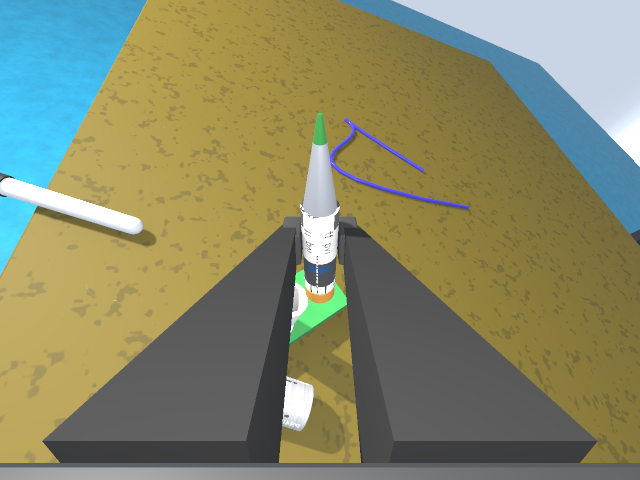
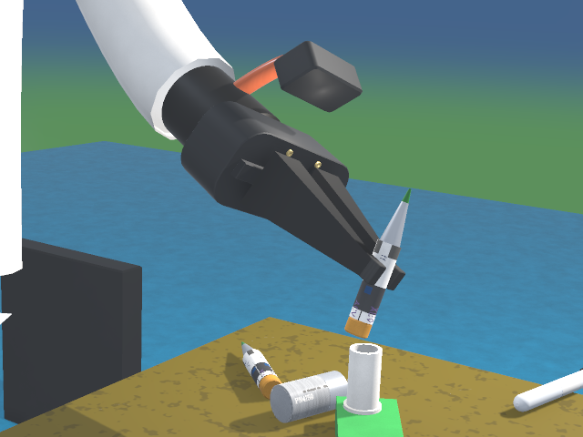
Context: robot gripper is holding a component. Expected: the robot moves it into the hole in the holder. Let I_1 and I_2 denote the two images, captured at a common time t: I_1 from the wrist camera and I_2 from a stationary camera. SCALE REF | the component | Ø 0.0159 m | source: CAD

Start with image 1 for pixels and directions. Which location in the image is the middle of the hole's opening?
x=290, y=298

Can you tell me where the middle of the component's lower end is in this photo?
x=320, y=291

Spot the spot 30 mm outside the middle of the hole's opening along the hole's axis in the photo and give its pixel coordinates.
x=306, y=274

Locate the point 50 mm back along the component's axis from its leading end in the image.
x=320, y=227

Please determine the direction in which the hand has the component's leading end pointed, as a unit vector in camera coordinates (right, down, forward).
[0.00, 0.68, 0.73]

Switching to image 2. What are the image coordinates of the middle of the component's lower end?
x=355, y=334

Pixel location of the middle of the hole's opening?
x=365, y=348

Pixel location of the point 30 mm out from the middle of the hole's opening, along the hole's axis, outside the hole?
x=368, y=304

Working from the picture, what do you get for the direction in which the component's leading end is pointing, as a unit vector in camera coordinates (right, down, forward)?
[-0.35, 0.94, 0.03]

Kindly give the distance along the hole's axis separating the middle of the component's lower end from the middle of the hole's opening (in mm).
13.0 mm

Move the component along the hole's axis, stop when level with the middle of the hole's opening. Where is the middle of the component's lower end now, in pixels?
x=354, y=353

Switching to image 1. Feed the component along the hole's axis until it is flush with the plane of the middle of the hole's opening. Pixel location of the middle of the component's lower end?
x=312, y=301

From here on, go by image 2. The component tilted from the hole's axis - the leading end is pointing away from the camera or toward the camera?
Toward

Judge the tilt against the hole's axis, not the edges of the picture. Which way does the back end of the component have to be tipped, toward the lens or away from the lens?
Toward the lens

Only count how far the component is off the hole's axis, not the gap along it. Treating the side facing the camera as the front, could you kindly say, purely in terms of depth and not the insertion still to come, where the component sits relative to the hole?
In front of it

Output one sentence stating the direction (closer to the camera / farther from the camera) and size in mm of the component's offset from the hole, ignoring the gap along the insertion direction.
The component is 11.2 mm closer to the camera.

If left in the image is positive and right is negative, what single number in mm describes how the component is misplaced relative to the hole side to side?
+7.3 mm

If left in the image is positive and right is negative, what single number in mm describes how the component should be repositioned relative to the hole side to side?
-7.3 mm

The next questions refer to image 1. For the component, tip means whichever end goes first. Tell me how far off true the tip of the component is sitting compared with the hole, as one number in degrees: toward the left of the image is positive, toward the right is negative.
-19°

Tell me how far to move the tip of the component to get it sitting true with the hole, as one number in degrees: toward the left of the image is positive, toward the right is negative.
19°
